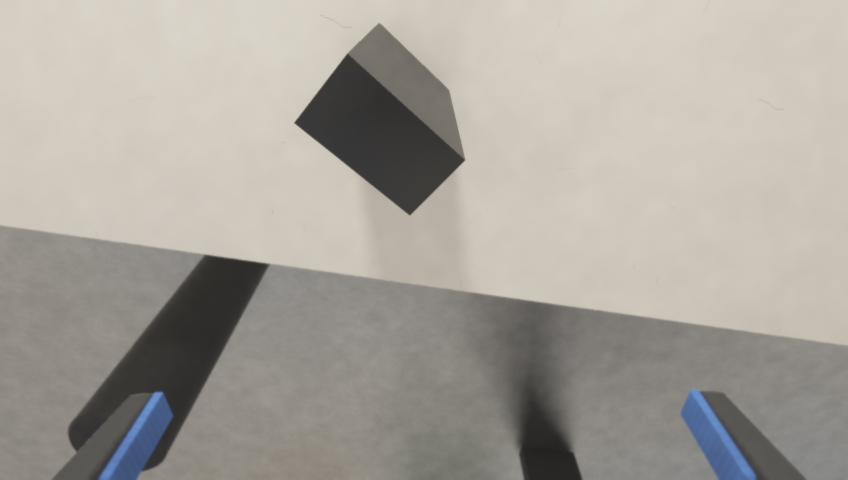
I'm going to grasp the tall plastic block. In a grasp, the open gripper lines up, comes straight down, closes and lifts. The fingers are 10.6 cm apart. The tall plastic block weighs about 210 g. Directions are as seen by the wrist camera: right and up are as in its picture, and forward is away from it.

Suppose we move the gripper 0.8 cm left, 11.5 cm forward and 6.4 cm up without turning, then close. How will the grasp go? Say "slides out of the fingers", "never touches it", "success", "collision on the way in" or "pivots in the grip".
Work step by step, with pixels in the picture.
Open fingertips: (293, 174) and (522, 172)
Their height above the table: 9.6 cm
Way in: clear.
The fingers overlap it by 3.1 cm from their tips.
They meet a corner or a slope.
That's too steep for friction to hold.
Answer: slides out of the fingers
